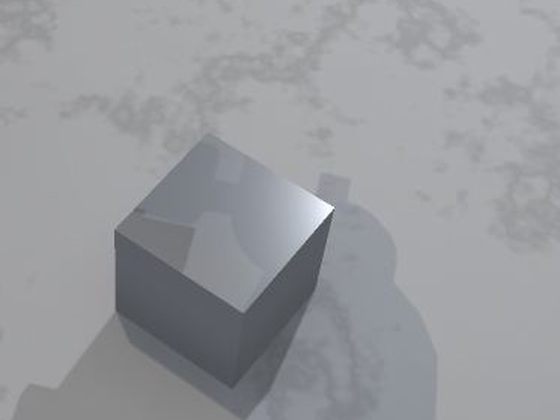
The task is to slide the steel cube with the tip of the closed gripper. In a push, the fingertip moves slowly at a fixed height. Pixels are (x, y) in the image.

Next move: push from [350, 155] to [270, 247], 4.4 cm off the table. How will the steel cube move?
It slides, and turns clockwise by about 35° (seen from above).
